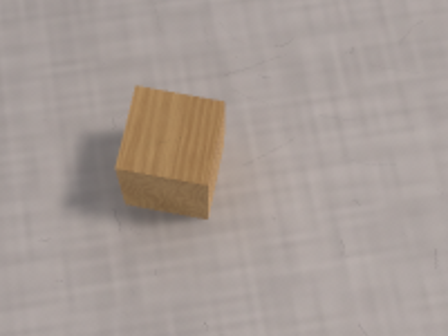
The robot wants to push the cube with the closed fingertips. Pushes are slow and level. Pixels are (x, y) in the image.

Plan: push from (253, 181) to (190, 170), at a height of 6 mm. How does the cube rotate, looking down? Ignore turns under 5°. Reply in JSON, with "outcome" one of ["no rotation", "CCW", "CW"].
{"outcome": "no rotation"}
